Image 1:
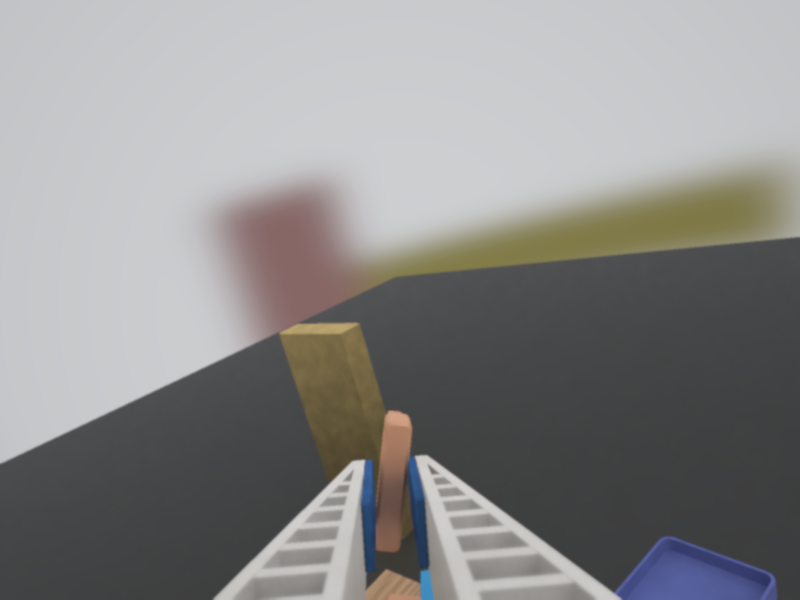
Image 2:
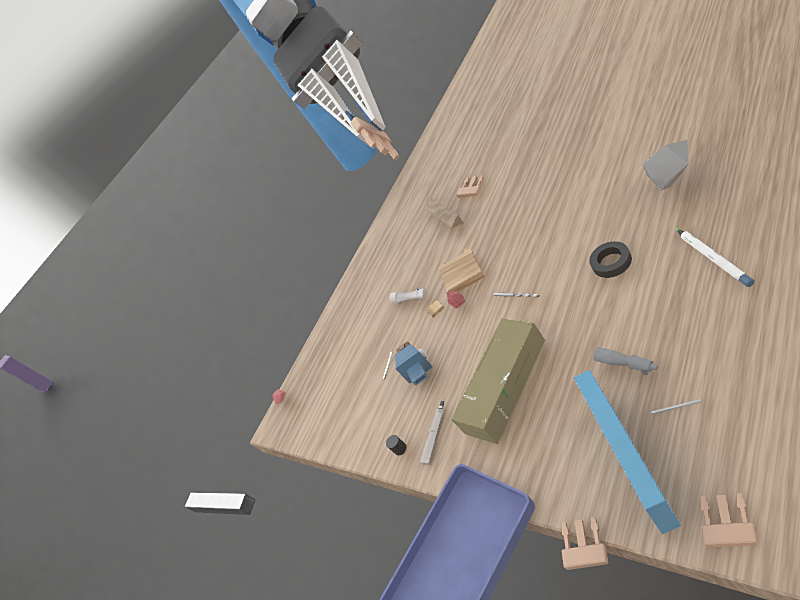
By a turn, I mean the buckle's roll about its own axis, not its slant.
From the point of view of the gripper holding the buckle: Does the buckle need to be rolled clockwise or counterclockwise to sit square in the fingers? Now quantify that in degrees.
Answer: Counterclockwise, 10°
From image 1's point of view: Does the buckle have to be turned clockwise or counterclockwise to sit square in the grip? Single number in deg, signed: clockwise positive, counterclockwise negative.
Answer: -10
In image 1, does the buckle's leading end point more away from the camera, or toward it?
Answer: Away
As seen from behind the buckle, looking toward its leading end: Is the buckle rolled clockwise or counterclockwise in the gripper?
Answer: Clockwise
